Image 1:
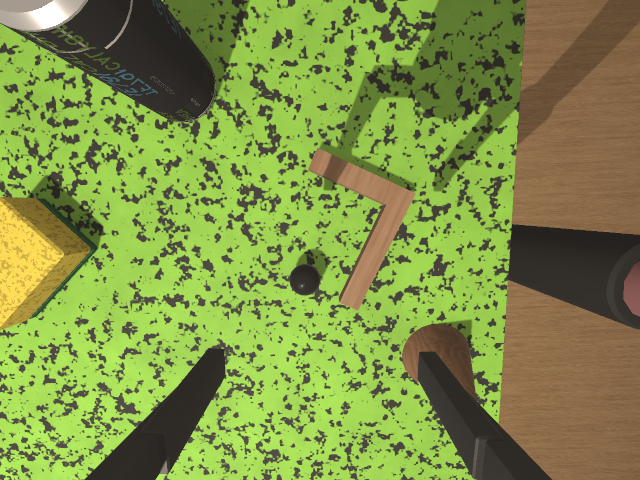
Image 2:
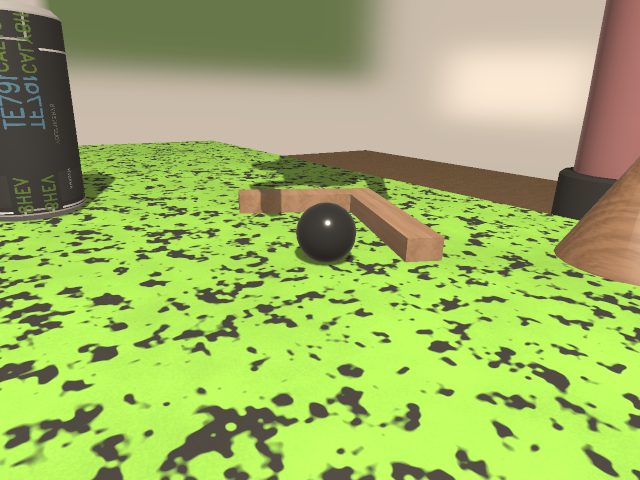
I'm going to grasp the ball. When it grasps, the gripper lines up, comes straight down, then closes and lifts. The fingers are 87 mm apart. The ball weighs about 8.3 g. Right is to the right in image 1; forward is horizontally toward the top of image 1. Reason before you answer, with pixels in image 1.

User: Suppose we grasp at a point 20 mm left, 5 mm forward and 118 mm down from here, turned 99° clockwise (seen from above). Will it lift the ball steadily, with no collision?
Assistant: Open fingertips: (294, 320) and (307, 232)
Their height above the table: 16 mm
Way in: clear.
The fingers overlap it by 13 mm from their tips.
Width at the pads: 29 mm
Once gripped, the pads press on it about 10° from head-on.
Weight: about 8.3 g
Center of mass: (304, 279), 4 mm horizontally from the middle of where it's gripped
The pads can hold that.
Answer: Yes
